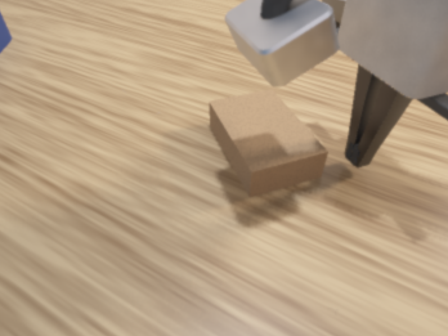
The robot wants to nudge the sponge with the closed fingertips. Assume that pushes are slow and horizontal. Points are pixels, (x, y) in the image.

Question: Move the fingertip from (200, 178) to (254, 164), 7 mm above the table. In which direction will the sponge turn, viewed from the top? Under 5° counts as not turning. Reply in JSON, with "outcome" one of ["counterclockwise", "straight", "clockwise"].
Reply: {"outcome": "counterclockwise"}
